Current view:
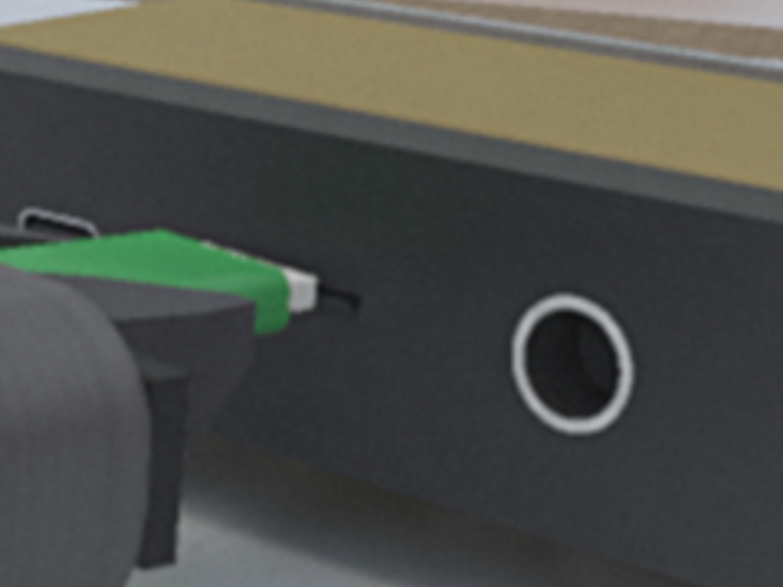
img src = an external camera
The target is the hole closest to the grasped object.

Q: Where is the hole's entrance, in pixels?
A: (293,294)
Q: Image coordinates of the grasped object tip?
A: (257,274)
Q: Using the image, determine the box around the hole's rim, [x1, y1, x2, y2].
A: [227, 262, 361, 328]
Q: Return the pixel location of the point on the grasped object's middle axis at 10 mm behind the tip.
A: (207,281)
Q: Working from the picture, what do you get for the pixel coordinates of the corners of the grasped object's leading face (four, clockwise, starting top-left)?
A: (203,242), (316,278), (314,307), (201,270)
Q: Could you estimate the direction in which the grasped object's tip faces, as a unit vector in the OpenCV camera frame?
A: [0.79, -0.14, 0.59]
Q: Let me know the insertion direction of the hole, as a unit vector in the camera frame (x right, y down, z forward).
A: [0.71, -0.22, 0.67]
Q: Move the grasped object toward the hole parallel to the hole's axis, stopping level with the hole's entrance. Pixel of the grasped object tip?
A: (272,270)
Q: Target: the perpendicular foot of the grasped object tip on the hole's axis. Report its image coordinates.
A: (278,298)
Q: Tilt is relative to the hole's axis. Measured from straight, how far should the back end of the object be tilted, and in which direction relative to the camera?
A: 5.6°, toward the camera
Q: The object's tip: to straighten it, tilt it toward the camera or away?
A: Away, by 5.6°.
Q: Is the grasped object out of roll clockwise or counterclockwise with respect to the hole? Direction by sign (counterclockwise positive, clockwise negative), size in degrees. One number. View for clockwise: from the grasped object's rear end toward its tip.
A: -0.5
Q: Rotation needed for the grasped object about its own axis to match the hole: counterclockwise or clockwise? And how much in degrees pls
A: Counterclockwise, 0.5°
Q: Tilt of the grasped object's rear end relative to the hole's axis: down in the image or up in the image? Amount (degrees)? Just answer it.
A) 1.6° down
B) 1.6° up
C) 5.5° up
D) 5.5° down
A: C
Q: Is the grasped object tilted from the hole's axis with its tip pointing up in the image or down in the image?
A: Down
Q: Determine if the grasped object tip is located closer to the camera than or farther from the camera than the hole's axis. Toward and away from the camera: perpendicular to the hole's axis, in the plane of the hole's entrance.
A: Farther
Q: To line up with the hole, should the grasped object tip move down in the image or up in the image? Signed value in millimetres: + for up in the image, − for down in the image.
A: -4.3
